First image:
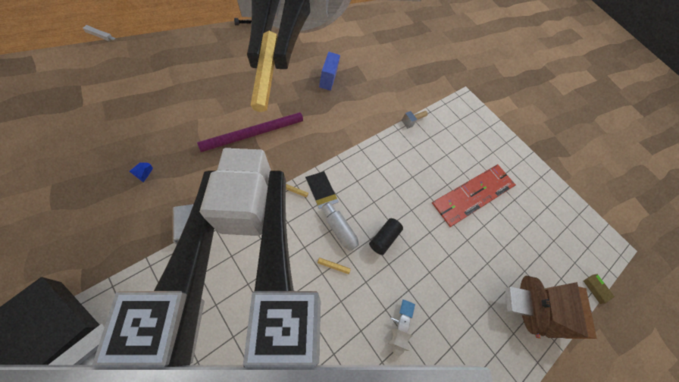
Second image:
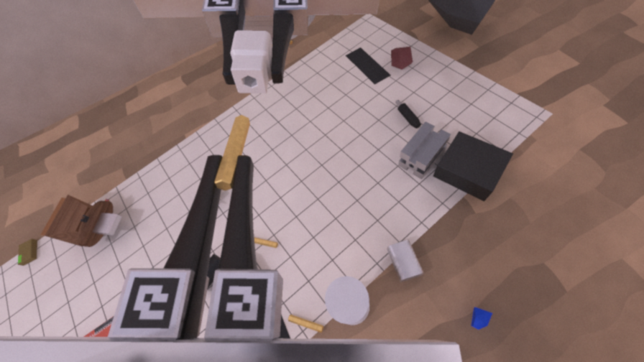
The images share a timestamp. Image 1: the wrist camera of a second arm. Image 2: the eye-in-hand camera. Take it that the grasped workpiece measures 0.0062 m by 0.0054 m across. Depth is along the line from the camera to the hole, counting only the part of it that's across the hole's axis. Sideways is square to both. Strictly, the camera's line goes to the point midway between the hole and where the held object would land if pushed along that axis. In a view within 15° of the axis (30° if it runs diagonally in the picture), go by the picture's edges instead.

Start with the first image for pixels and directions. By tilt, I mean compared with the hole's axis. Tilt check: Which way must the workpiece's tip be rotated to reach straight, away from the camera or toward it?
The tip must be rotated 11° toward the camera.
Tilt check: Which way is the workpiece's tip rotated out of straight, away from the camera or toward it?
The tip is rotated 11° away from the camera.
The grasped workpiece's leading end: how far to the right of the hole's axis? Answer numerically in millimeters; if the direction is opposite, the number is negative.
-1
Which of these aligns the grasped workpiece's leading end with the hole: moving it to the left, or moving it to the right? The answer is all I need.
Right
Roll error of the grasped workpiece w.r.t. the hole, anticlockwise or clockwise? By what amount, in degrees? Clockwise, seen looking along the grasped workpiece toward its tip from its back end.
Clockwise, 1°
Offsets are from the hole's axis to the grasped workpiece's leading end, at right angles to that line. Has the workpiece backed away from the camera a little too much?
No
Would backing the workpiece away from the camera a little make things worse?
No
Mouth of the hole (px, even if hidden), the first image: [248, 160]
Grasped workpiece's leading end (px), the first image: [258, 108]
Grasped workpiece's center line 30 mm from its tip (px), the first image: [270, 42]
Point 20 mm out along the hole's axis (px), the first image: [259, 115]
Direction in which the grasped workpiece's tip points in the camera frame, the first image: [-0.08, 0.96, -0.28]
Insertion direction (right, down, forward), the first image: [-0.05, 0.88, -0.47]
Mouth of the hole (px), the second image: [249, 82]
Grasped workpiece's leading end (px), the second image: [243, 120]
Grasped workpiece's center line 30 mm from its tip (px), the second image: [225, 178]
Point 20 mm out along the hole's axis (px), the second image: [243, 118]
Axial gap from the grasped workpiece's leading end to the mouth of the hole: 22 mm
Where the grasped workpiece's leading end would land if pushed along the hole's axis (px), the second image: [249, 79]
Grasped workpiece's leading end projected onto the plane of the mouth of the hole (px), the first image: [247, 158]
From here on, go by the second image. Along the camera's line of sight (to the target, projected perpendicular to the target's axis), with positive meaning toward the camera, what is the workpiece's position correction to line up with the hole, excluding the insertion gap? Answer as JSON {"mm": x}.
{"mm": -1}
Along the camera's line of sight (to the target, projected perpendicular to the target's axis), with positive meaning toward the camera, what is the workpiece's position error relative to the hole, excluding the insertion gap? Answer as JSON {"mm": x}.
{"mm": 1}
